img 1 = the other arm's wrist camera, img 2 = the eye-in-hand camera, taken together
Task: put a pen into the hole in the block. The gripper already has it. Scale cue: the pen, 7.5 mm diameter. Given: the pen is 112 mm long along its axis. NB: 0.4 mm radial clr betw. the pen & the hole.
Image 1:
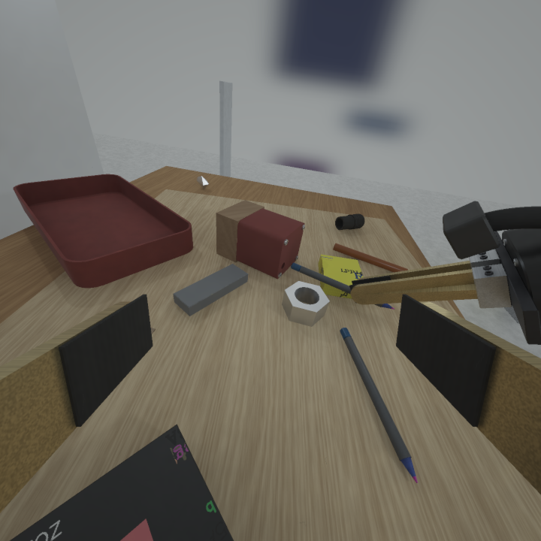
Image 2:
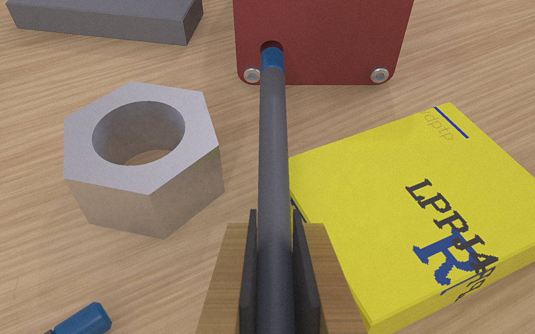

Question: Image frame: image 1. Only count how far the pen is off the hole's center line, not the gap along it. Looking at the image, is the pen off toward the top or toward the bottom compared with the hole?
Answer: It's off toward the top of the image.

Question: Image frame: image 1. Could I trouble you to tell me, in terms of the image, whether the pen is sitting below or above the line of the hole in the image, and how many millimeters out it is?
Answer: Above, 4 mm

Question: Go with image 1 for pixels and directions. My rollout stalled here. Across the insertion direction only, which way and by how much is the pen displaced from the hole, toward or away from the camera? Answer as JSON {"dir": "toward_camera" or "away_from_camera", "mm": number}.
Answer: {"dir": "toward_camera", "mm": 3}

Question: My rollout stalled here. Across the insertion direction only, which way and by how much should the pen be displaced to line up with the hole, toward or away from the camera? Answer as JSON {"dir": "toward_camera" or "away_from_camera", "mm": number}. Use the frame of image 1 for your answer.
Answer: {"dir": "away_from_camera", "mm": 3}

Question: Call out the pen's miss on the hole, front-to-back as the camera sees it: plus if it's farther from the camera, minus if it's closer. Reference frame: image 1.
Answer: -3 mm
